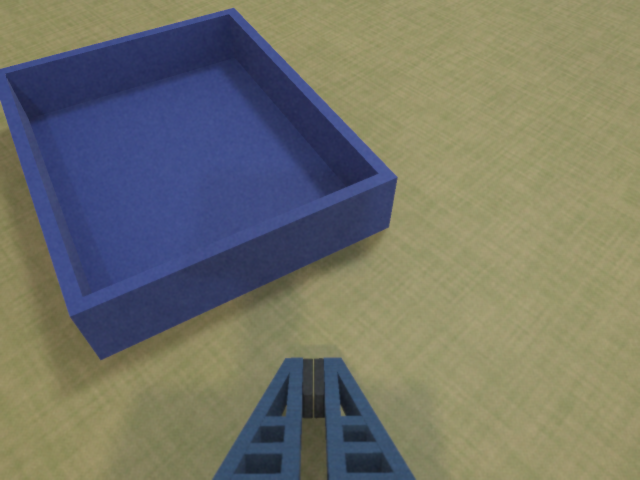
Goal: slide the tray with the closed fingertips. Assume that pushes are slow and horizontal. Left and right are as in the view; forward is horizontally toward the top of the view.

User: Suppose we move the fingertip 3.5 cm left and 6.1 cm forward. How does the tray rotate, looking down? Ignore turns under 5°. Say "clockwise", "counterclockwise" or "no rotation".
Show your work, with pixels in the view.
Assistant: The push goes from (313, 369) to (207, 191).
In the view, it goes mostly up.
The center of mass is at (184, 155). Projected to the push's height, it's at (182, 150).
The push's line passes through the center of mass.
Pushing up, through the center of mass, slides it with almost no turn.
Answer: no rotation
